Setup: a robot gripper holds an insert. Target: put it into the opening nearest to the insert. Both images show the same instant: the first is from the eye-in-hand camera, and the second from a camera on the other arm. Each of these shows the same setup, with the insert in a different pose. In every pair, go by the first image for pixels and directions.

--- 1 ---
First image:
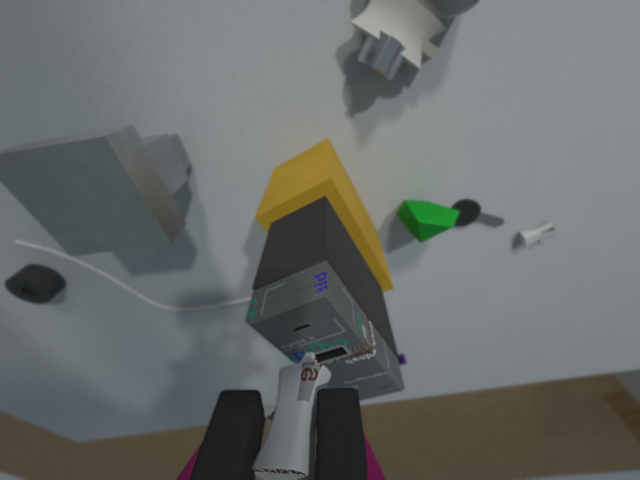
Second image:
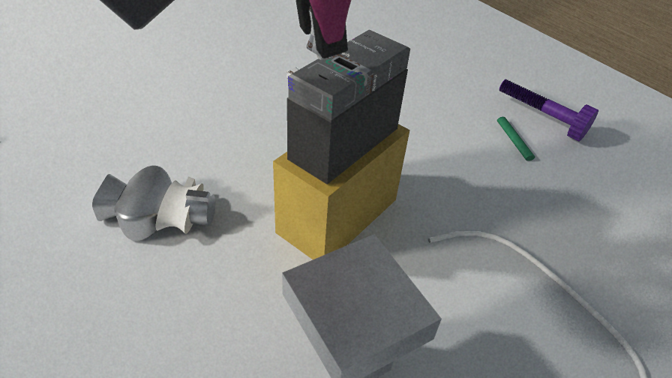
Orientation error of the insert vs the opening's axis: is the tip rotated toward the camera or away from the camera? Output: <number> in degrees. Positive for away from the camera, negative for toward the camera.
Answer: 0

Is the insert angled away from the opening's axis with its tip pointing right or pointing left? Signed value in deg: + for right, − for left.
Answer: 9
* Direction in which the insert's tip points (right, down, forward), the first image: [0.16, -0.57, 0.81]

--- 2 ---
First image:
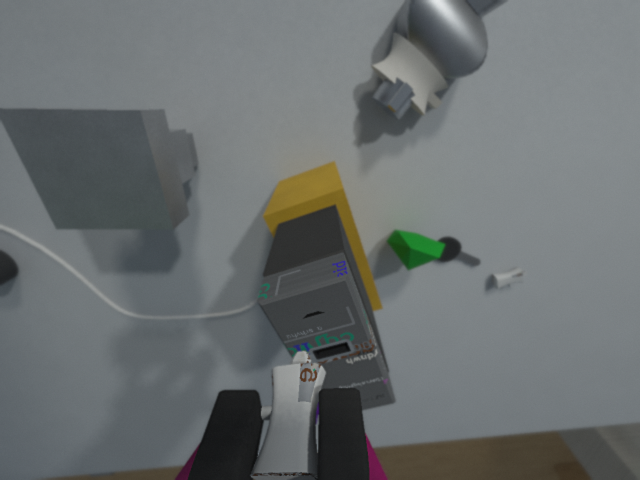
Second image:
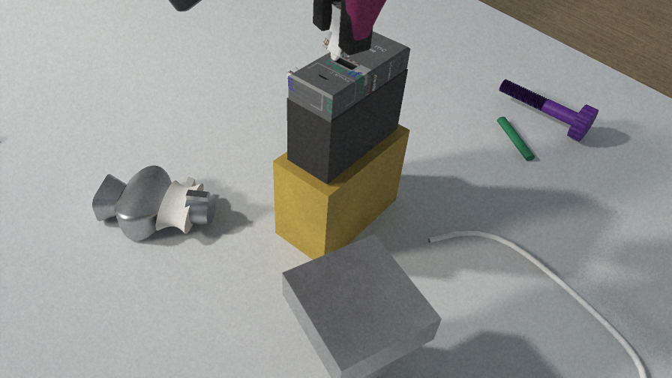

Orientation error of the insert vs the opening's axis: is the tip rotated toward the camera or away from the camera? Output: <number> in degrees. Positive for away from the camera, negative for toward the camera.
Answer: -9

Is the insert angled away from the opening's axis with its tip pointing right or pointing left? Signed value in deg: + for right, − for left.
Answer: 3
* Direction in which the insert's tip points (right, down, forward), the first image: [0.05, -0.60, 0.80]

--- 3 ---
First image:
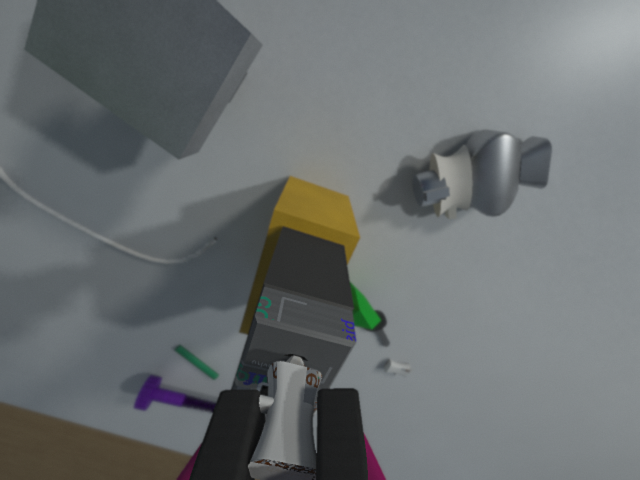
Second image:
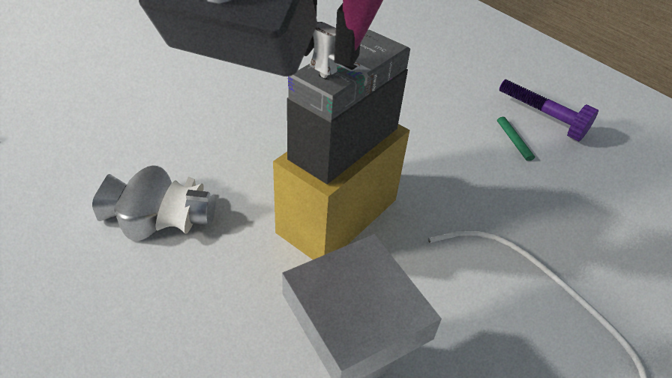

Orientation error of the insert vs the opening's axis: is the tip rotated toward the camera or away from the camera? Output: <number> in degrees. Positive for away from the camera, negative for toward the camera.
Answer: 0

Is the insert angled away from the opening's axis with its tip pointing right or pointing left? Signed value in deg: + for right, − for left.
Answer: 0
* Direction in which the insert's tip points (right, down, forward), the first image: [0.01, -0.45, 0.89]

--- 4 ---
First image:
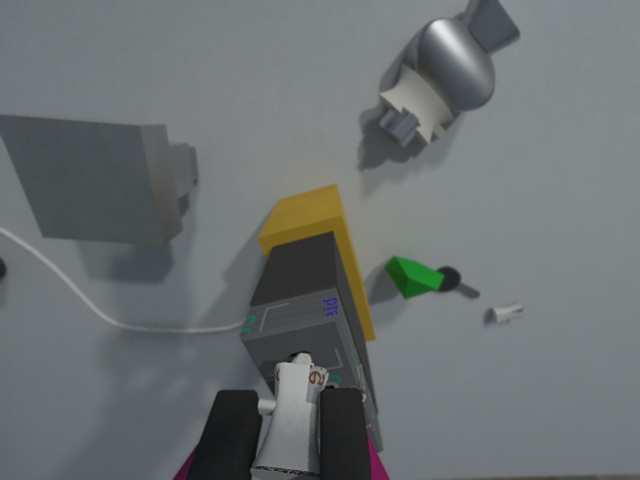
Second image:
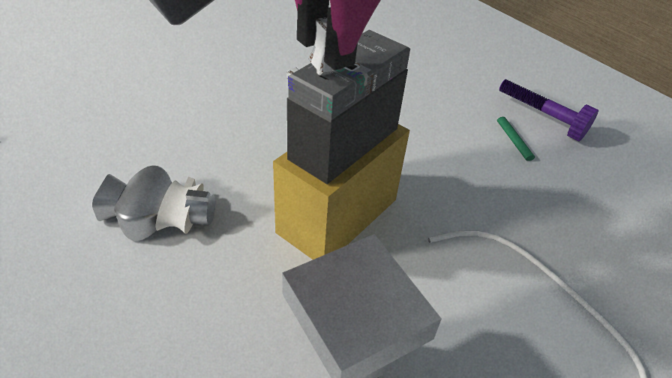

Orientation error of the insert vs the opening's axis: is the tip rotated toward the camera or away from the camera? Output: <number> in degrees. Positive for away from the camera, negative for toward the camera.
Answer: -8

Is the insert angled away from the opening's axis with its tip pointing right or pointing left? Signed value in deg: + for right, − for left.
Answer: 3
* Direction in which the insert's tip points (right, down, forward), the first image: [0.07, -0.53, 0.84]

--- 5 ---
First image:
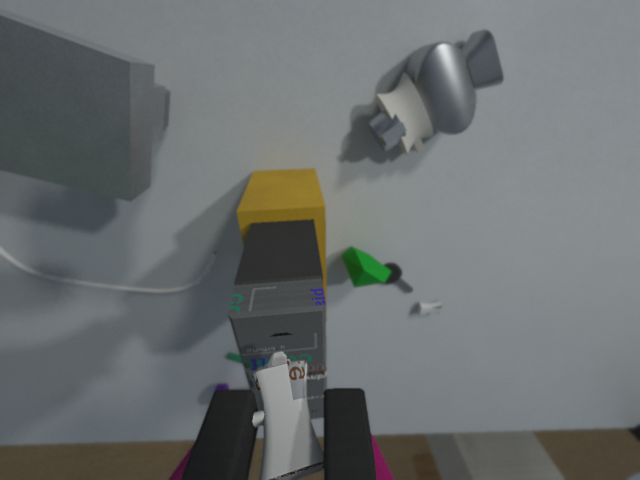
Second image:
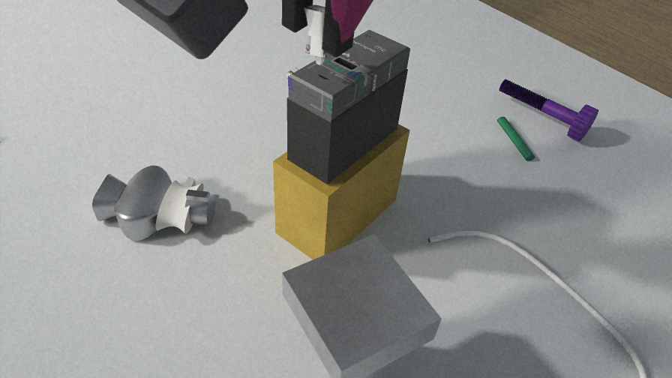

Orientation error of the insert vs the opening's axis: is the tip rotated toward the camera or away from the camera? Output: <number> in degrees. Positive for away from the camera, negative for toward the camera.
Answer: -6

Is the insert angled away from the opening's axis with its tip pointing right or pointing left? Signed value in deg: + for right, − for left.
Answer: -10
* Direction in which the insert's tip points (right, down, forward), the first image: [-0.26, -0.60, 0.76]

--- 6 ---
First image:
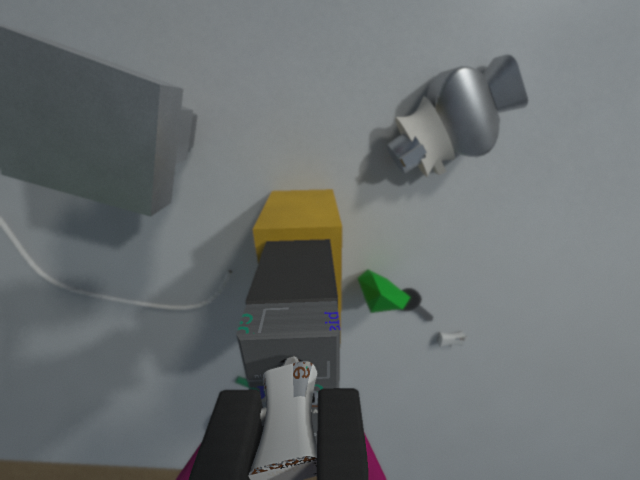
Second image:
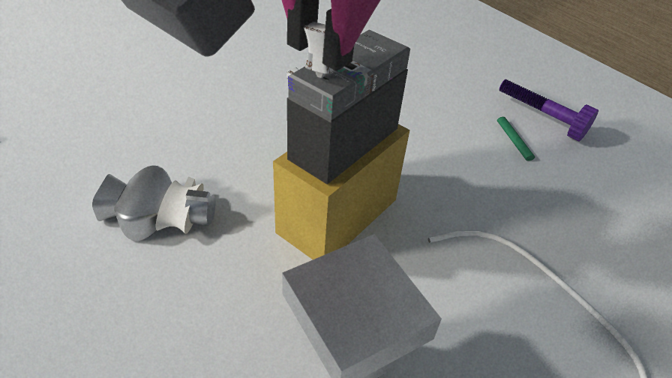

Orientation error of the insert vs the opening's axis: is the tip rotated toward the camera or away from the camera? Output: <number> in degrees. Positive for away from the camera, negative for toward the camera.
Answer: 1

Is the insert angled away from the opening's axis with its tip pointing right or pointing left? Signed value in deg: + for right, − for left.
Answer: -2
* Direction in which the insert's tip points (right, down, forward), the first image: [-0.08, -0.42, 0.90]
